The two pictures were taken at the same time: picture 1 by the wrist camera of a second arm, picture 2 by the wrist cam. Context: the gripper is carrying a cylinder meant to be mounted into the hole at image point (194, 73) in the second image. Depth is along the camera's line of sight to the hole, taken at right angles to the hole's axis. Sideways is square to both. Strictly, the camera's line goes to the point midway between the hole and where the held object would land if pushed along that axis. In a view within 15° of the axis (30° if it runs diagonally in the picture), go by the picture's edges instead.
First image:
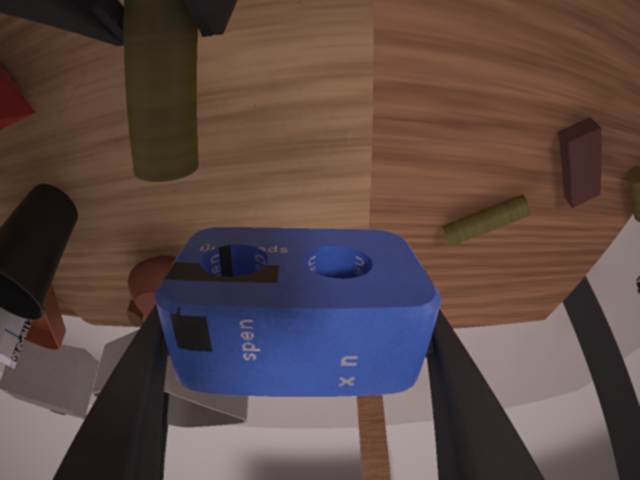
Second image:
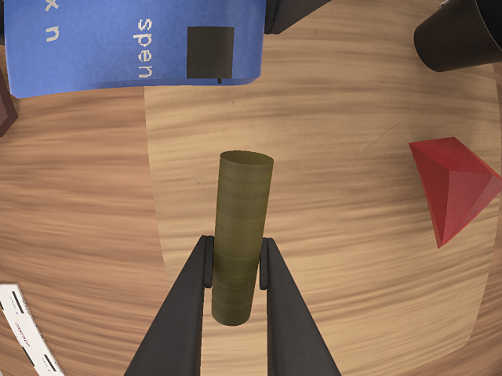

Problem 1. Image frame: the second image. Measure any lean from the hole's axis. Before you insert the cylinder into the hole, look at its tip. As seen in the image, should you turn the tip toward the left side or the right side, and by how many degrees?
The left side, 4 degrees
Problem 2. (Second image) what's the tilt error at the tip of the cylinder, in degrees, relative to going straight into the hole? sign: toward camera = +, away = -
-9°
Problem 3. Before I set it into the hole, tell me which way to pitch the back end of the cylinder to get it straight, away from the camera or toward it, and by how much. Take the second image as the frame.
Away from the camera by 9°
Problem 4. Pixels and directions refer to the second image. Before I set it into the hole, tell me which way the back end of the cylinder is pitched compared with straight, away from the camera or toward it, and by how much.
Toward the camera by 9°
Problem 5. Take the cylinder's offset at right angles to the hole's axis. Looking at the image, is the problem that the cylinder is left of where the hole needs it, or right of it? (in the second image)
It's right of it.
